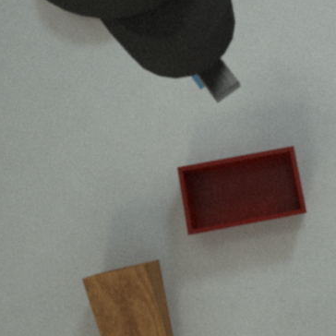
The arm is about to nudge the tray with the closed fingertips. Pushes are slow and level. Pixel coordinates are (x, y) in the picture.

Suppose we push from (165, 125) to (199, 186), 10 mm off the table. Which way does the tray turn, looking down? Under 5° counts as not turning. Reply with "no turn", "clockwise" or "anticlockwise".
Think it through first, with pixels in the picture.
In the picture, it goes mostly down.
The center of mass is at (243, 191).
The push's line passes left of the center of mass.
Pushing down, left of the center of mass, turns it counterclockwise.
Answer: anticlockwise
